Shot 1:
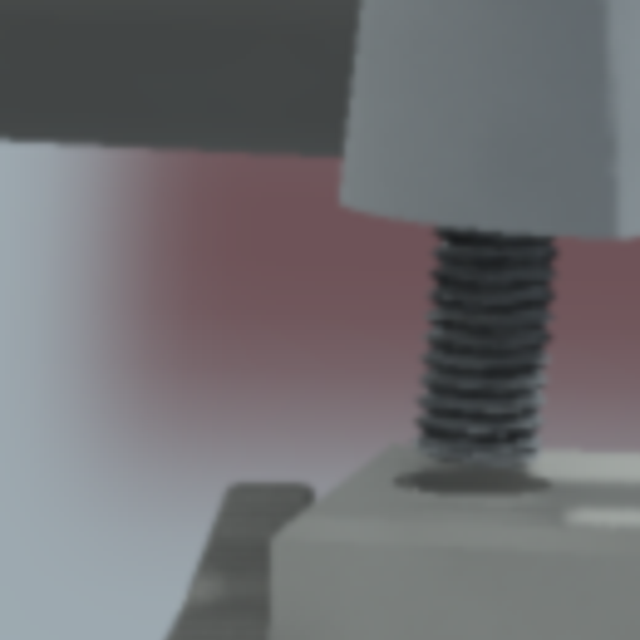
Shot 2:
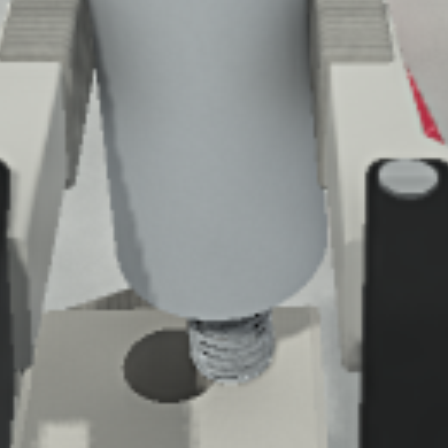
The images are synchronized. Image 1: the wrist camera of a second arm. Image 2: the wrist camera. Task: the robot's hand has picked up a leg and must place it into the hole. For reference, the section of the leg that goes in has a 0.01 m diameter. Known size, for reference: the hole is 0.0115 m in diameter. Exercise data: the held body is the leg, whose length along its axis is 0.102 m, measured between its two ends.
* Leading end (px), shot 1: [476, 453]
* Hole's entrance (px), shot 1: [472, 481]
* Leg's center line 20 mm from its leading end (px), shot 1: [501, 189]
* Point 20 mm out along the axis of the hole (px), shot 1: [479, 204]
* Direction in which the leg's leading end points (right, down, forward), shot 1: [-0.10, 0.99, 0.07]
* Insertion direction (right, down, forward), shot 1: [-0.03, 1.00, 0.03]
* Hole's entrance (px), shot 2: [172, 364]
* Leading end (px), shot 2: [233, 351]
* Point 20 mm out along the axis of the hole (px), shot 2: [163, 227]
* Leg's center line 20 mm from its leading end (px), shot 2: [220, 223]
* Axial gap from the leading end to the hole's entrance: 1.0 mm
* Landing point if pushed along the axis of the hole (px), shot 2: [233, 357]
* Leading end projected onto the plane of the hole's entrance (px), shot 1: [476, 466]

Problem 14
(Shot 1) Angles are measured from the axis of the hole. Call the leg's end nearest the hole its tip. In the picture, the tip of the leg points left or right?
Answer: left

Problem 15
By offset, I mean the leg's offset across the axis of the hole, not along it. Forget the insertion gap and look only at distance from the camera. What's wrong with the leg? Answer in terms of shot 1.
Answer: Too far from the camera.

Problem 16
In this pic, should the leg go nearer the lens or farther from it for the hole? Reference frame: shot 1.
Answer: Nearer

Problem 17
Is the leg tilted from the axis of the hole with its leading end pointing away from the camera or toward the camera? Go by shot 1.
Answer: Away

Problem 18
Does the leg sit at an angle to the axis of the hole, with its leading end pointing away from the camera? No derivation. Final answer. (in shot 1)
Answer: Yes

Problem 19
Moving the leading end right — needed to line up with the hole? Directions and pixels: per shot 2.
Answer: No
